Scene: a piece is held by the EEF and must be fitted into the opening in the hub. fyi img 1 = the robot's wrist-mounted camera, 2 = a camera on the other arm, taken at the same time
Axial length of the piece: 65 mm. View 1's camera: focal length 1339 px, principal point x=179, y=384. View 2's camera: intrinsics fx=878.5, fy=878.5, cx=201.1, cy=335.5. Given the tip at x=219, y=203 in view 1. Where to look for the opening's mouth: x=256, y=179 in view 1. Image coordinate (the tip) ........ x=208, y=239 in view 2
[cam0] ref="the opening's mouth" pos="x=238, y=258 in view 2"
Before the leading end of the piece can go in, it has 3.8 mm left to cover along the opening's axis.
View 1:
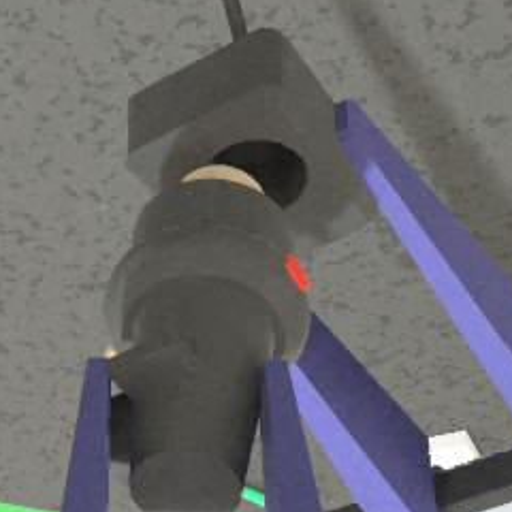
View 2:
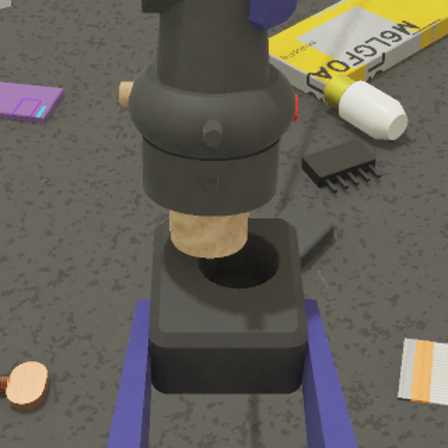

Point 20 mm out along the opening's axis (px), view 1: x=261, y=267
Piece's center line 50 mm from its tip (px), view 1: x=194, y=410
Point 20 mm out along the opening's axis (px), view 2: x=241, y=181
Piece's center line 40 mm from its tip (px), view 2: x=213, y=44
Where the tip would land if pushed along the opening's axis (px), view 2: x=208, y=252
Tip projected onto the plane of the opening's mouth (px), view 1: x=218, y=187

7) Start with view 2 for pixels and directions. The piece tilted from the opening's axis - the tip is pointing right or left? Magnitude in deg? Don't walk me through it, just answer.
0 degrees

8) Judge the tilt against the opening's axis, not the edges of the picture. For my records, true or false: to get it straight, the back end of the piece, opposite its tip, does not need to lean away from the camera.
True

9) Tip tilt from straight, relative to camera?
11° toward the camera.

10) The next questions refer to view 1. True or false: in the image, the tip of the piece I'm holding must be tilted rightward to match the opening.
False

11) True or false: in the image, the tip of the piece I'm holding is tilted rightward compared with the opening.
True
